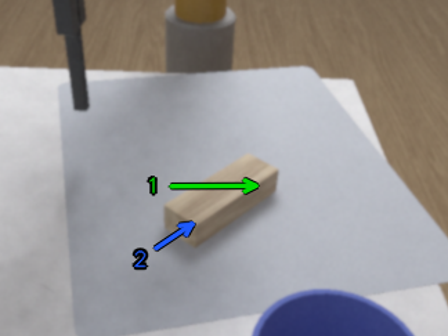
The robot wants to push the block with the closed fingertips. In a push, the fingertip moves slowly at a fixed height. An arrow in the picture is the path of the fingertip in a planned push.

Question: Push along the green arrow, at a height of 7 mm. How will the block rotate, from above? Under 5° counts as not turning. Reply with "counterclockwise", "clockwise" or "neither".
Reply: clockwise
